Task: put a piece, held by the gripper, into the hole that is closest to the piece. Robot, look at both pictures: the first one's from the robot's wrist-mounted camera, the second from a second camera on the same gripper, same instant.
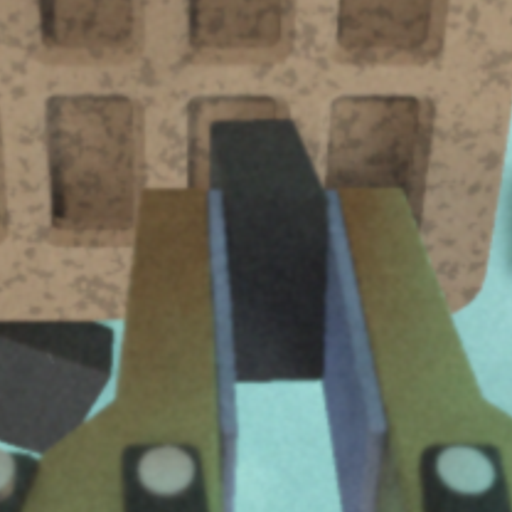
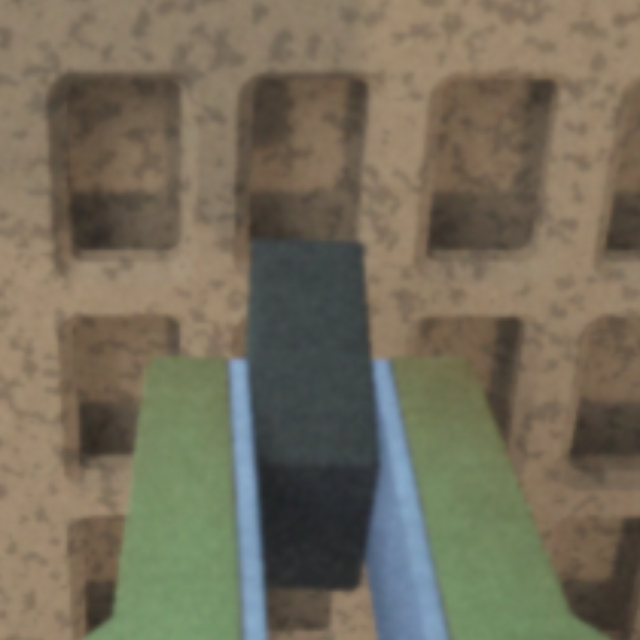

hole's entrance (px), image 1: (230, 172)
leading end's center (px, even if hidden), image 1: (251, 199)
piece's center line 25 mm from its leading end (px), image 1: (275, 286)
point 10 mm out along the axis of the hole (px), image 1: (234, 214)
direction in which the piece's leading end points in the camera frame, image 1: [-0.04, -0.20, 0.98]
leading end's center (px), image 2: (300, 308)
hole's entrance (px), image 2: (308, 182)
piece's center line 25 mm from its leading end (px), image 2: (308, 519)
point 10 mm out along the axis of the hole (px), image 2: (316, 231)
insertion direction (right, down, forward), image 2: [0.00, -0.47, 0.88]
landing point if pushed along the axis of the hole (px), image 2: (290, 230)
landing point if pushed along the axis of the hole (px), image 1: (244, 135)
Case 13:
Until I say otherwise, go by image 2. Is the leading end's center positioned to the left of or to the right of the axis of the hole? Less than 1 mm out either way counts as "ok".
left
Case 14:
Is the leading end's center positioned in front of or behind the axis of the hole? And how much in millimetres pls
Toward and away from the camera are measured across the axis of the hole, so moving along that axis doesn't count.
behind, 6.1 mm
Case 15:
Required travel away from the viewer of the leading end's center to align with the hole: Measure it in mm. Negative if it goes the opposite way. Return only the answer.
-6.1
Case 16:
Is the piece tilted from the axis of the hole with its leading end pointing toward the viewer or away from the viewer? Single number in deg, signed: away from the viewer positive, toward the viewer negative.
-14.4
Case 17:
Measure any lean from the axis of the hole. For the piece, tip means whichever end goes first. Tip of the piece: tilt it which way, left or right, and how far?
4.5° to the left
